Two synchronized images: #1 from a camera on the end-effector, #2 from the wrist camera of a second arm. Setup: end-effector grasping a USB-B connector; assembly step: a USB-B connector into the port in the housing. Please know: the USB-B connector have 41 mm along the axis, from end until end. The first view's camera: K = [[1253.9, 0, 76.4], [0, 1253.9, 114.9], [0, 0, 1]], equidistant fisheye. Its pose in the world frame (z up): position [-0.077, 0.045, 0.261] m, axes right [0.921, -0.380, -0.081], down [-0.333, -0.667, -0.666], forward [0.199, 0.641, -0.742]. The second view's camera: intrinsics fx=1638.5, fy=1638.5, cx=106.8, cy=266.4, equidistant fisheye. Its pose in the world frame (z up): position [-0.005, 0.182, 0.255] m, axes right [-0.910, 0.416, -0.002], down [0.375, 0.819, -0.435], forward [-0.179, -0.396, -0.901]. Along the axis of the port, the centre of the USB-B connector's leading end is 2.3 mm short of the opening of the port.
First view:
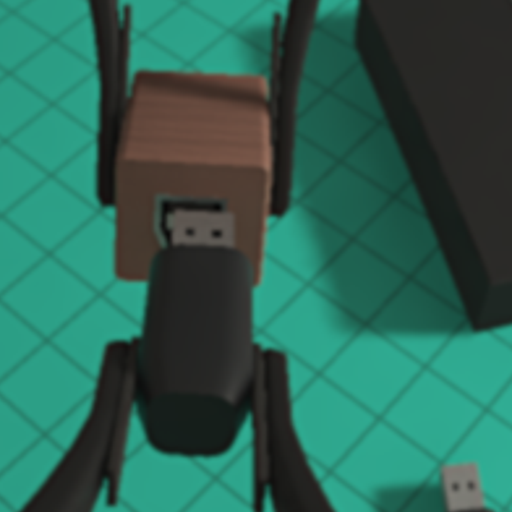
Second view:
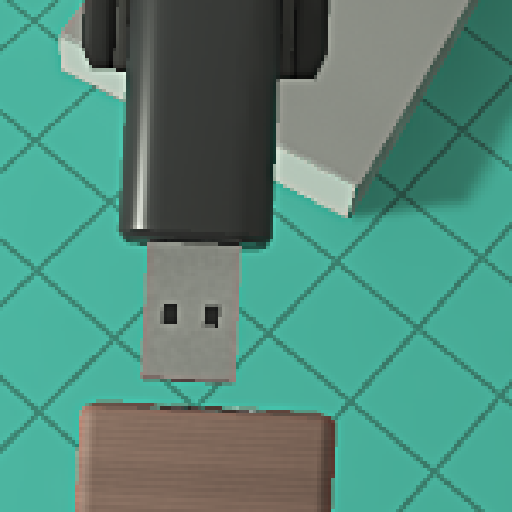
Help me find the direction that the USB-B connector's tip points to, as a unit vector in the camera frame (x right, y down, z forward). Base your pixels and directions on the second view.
[-0.05, 1.00, -0.06]

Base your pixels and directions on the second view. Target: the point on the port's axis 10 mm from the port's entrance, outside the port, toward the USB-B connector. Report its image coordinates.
(214, 294)

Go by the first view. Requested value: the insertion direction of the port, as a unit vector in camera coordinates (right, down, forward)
[0.12, -0.43, 0.89]

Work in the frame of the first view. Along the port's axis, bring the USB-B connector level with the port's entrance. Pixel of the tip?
(203, 225)

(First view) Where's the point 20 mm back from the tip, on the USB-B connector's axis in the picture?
(198, 318)

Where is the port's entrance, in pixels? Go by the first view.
(190, 225)

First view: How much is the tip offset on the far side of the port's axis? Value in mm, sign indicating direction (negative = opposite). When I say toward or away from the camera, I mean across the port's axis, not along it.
-0.1

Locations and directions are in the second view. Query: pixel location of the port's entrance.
(208, 409)

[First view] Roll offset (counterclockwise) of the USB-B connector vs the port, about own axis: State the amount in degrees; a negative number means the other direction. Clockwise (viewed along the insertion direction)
0

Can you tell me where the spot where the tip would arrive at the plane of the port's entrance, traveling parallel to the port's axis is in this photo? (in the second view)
(186, 408)

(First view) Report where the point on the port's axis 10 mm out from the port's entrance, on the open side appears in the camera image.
(187, 264)

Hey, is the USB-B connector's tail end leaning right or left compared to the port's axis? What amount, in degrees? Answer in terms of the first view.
0 degrees

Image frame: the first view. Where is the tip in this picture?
(203, 234)

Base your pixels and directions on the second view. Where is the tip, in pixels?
(188, 381)

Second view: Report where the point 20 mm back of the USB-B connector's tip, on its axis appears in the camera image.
(199, 152)
